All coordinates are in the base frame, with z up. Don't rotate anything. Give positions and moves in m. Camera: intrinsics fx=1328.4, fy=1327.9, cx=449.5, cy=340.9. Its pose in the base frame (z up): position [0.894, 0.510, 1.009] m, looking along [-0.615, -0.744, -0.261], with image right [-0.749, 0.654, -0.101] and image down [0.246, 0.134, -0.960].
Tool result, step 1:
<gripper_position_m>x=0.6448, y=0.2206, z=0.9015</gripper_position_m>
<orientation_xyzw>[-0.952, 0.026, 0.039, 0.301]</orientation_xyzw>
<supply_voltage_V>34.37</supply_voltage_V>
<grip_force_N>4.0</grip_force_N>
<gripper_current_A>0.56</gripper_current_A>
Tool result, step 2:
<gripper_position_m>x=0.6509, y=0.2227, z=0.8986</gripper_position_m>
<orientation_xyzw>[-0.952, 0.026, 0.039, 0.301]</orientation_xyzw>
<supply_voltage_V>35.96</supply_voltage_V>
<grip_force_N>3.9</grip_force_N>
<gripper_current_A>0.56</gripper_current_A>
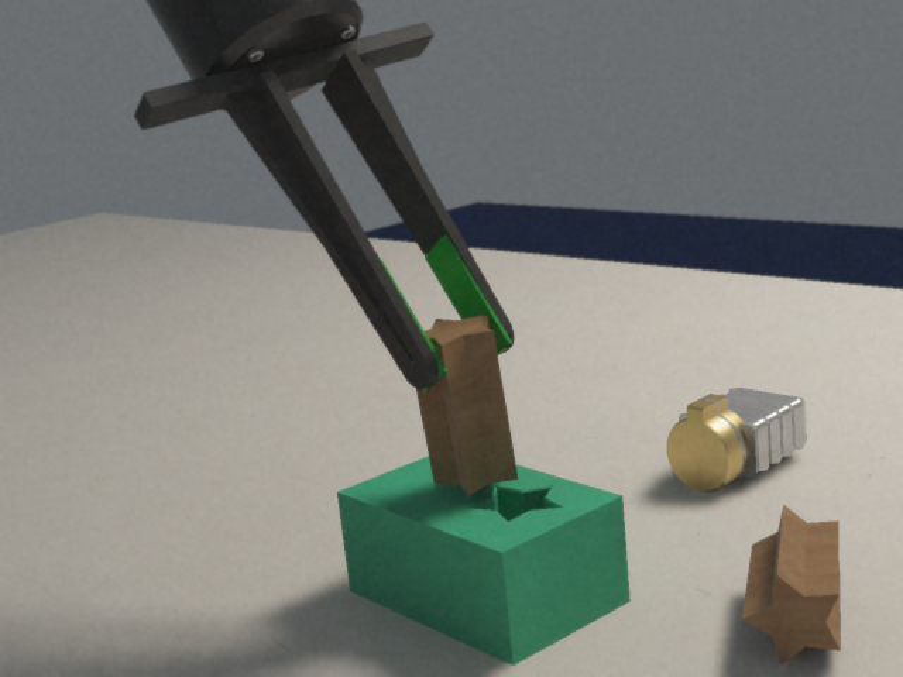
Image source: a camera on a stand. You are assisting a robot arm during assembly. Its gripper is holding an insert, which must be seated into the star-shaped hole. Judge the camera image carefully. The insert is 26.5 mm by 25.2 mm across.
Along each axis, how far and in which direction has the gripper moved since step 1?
x=0.0061, y=0.0021, z=-0.0029
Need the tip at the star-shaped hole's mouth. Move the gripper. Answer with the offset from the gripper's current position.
x=-0.0004, y=0.0156, z=-0.0049
